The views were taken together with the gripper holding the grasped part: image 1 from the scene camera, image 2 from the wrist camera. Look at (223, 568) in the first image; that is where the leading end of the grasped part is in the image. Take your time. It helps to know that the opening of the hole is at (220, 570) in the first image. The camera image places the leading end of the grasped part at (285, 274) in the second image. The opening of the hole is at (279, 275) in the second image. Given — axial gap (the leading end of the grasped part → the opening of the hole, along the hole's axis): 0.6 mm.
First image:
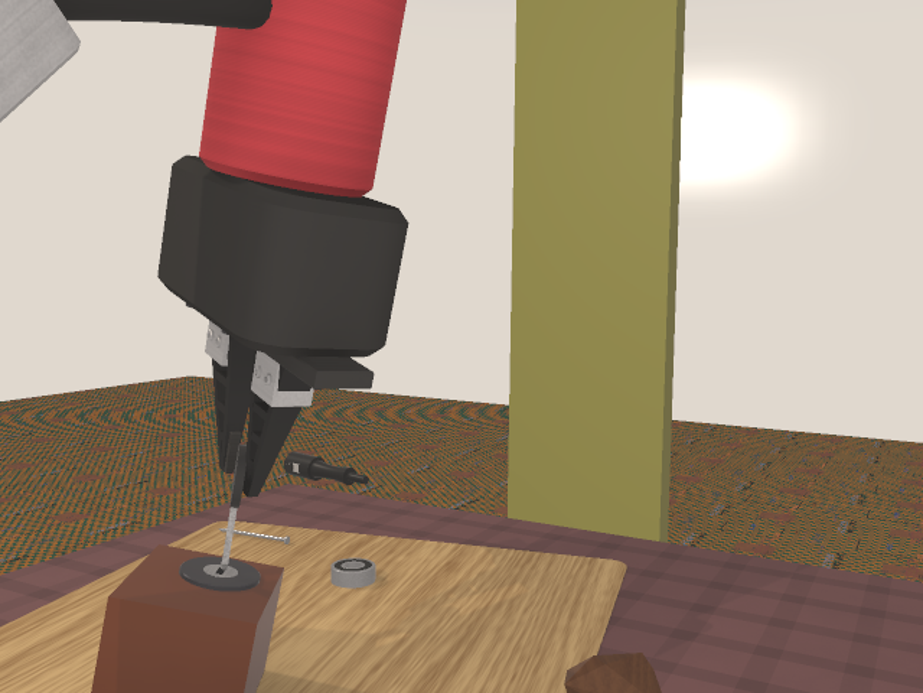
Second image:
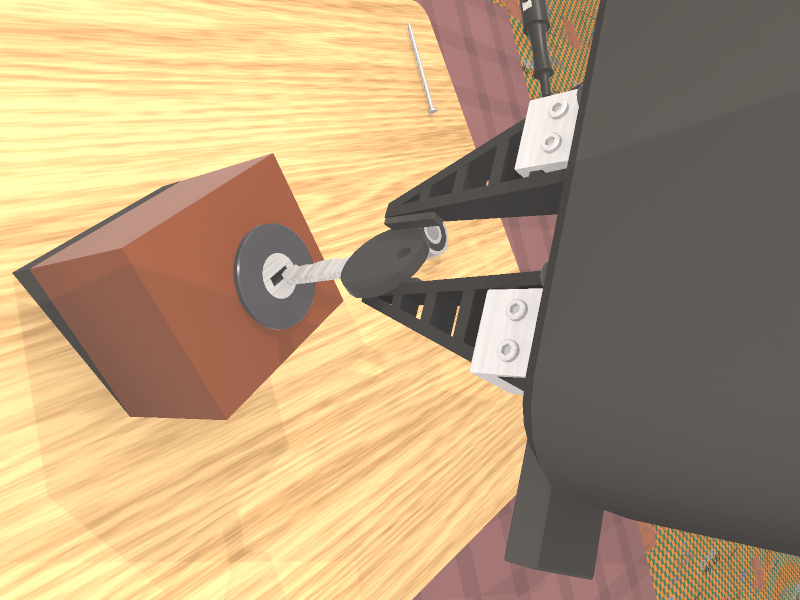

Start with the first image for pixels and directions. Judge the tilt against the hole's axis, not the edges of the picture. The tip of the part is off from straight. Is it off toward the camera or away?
away
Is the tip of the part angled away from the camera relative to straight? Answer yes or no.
yes
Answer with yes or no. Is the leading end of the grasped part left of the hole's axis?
no
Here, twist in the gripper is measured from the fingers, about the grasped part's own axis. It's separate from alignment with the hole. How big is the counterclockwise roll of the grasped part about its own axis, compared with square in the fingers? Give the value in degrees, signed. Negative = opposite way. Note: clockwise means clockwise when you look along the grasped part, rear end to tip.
-24
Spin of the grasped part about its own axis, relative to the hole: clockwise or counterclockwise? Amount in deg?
counterclockwise, 12°
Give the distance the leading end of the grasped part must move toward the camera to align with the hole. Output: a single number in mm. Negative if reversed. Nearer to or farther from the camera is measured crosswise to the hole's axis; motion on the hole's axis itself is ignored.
1.5
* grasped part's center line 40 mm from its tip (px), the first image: (240, 466)
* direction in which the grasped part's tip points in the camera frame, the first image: [-0.19, 0.97, 0.13]
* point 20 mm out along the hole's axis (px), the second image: (333, 267)
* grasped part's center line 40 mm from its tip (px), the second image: (395, 259)
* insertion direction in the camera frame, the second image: [-0.81, 0.08, 0.58]
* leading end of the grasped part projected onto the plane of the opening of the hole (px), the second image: (284, 275)
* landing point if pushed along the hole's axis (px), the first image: (223, 569)
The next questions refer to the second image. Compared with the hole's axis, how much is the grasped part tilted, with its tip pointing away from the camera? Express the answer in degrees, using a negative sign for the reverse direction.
3
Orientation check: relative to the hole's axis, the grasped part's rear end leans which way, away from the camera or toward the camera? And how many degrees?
toward, 3°
